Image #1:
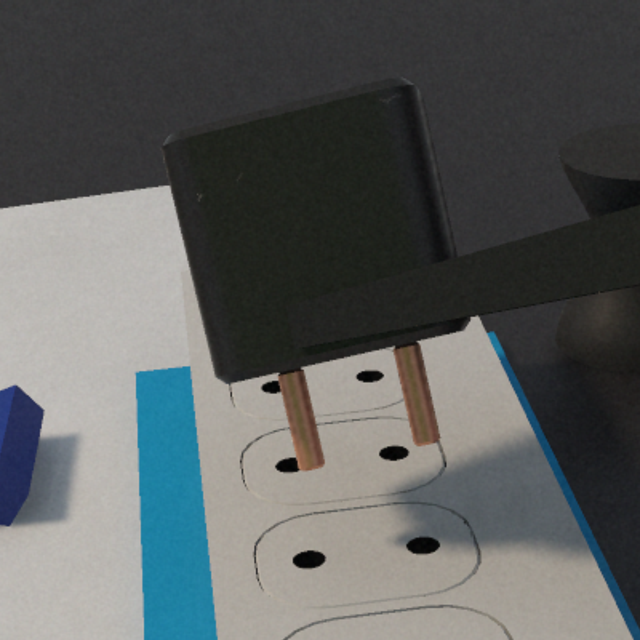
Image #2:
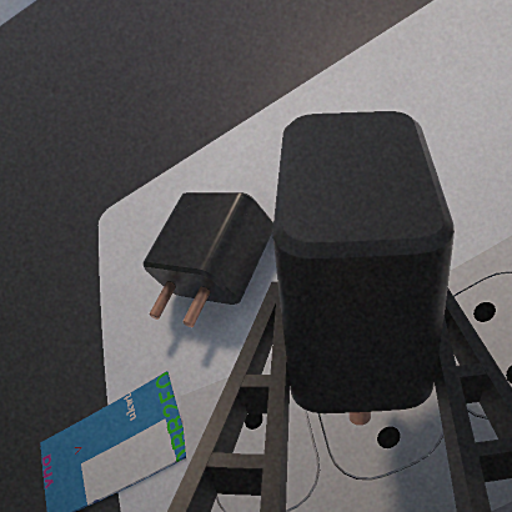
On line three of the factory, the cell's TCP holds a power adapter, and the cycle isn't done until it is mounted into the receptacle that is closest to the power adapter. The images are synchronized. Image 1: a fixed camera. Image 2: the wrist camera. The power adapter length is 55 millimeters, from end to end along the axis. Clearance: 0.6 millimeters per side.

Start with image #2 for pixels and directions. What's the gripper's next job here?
Swing the power adapter's back end 23° left and 12° down in the image, pivoting on its tip. Twist it 11° counterclockwise, as seen from its back end. Move the power adapter 0.0023 m left and 0.0014 m up in the image. Then slide it straight in.
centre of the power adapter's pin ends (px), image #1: [370, 456]
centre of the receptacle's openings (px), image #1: [366, 552]
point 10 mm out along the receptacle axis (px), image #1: [362, 500]
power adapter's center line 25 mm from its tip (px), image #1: [335, 302]
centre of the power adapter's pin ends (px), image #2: [357, 381]
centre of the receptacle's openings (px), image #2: [376, 403]
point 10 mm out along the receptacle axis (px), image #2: [360, 389]
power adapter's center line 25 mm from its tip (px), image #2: [357, 301]
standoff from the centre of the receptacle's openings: 0.0169 m
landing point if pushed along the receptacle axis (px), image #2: [386, 407]
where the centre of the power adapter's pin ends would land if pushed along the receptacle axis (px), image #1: [376, 545]
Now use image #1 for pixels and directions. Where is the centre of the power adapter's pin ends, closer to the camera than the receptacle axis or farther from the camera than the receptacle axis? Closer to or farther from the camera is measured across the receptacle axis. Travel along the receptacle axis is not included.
farther
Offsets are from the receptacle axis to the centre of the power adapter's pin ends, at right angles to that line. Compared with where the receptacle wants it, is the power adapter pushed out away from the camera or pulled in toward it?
Pushed out
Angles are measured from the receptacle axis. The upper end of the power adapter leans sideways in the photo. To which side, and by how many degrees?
Left, 9°
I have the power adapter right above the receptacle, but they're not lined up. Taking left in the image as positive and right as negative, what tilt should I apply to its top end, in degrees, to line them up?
-9°
